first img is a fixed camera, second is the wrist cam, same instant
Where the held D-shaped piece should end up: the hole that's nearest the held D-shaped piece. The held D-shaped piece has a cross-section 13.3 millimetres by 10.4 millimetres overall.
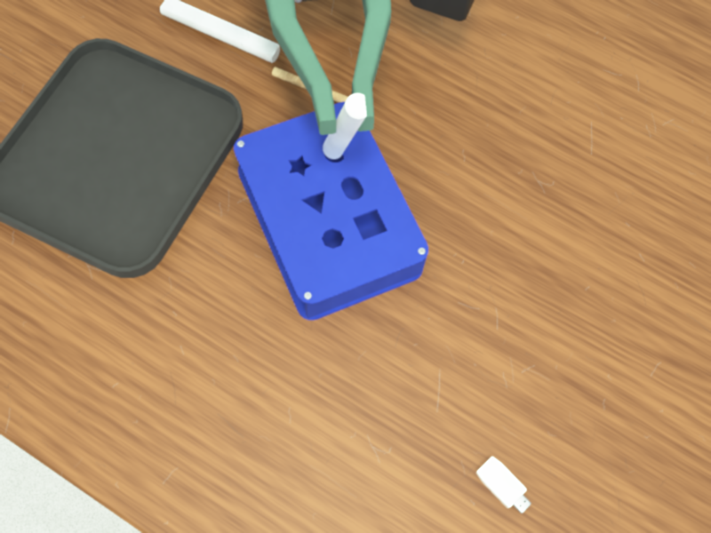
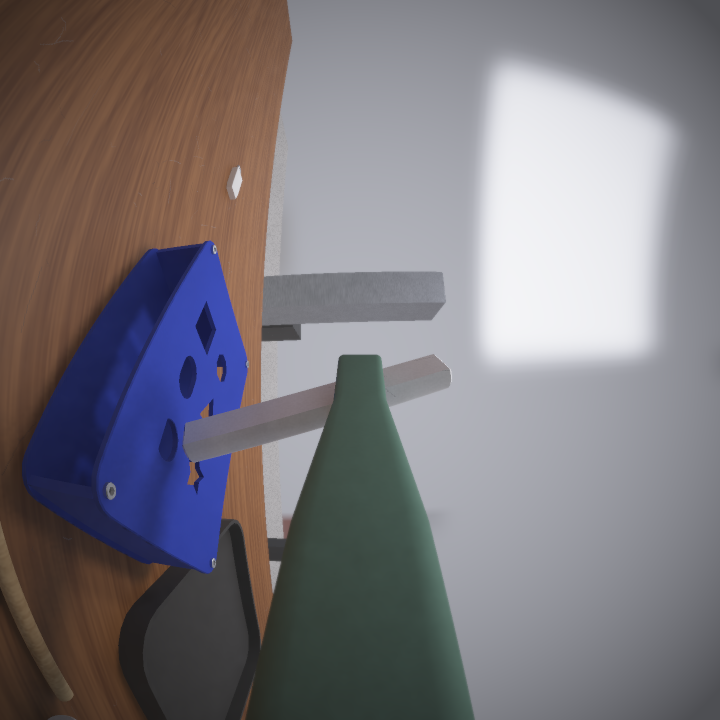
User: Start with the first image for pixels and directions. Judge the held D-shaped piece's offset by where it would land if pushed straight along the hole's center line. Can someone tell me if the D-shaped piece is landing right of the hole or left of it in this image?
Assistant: It's landing left of it.
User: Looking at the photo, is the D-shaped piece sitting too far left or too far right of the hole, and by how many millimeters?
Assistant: Too far left, 1.2 mm
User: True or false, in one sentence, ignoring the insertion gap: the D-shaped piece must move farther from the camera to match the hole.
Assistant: True, it must move farther from the camera.
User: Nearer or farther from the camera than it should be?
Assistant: nearer
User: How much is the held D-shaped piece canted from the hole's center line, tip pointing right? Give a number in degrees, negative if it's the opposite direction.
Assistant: -8
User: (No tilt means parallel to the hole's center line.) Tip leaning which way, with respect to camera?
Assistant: Away from the camera.
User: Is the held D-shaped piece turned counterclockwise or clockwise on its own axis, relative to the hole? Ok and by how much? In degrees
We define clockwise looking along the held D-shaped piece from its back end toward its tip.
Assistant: clockwise, 17°
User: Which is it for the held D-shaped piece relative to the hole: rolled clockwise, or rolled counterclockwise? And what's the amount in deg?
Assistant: clockwise, 17°
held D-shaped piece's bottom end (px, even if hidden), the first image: (333, 148)
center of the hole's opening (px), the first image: (335, 152)
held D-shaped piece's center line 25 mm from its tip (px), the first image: (339, 138)
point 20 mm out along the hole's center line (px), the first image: (335, 135)
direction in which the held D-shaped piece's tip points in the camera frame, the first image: [-0.17, 0.11, 0.98]
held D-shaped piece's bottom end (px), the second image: (186, 442)
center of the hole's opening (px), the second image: (168, 440)
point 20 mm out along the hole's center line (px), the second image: (225, 442)
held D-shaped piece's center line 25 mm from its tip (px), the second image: (260, 423)
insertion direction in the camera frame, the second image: [-1.00, 0.03, -0.03]
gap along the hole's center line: 6.2 mm
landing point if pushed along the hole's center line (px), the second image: (170, 442)
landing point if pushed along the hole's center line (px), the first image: (333, 153)
